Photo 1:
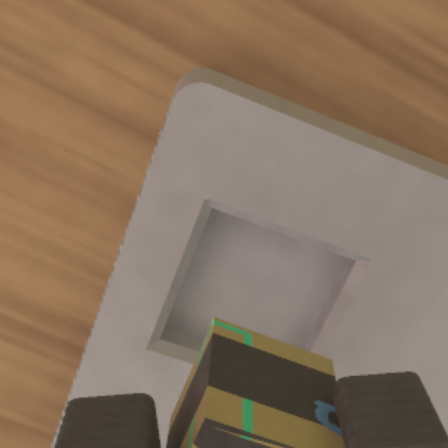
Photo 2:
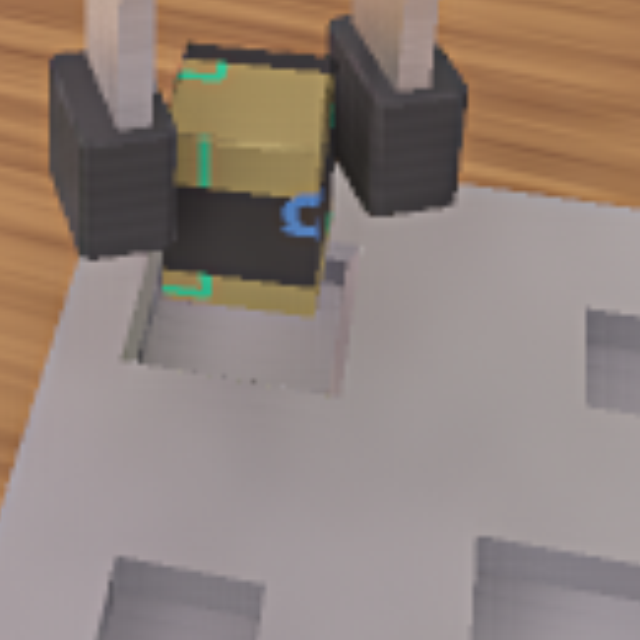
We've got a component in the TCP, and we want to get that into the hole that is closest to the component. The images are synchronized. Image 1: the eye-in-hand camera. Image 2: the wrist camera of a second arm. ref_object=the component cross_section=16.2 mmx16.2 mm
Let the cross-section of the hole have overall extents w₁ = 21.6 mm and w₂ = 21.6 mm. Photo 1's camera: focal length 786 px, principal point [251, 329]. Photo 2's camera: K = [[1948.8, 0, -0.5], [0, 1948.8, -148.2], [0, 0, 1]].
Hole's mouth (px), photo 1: [256, 305]
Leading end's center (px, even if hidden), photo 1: [249, 386]
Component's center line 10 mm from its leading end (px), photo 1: [249, 430]
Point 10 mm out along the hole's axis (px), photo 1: [259, 340]
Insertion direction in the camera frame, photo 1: [-0.04, -0.48, 0.88]
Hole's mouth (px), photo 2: [245, 301]
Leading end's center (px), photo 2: [249, 259]
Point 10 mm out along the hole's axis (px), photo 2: [248, 236]
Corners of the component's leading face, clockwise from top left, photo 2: [193, 205], [327, 222], [310, 317], [169, 298]
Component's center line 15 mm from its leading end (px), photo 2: [250, 154]
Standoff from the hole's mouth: 0.012 m
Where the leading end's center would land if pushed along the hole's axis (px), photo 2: [245, 339]
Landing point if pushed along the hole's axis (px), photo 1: [246, 341]

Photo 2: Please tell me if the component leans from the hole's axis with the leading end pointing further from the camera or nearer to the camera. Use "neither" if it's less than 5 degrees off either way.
neither

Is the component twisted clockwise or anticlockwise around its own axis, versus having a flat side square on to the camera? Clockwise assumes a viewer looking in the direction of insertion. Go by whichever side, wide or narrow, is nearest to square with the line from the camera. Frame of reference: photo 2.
Clockwise

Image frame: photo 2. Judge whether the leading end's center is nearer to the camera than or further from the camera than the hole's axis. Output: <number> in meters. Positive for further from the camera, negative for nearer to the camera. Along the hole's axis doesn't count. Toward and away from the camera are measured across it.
-0.006

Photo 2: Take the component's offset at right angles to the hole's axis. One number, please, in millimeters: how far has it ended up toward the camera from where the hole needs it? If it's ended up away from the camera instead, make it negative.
+6 mm

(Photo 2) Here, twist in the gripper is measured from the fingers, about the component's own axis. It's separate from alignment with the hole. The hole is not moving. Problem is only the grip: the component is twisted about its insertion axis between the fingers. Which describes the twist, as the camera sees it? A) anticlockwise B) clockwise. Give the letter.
B

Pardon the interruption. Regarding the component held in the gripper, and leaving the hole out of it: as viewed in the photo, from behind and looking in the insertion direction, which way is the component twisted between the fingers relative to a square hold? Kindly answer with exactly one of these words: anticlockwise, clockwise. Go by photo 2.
clockwise

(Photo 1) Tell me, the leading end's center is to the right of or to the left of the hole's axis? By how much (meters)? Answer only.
Left, 0.002 m

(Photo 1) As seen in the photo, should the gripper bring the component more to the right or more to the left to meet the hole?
It should bring it more to the right.

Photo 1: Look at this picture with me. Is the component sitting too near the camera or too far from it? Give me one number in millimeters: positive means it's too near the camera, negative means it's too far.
-6 mm
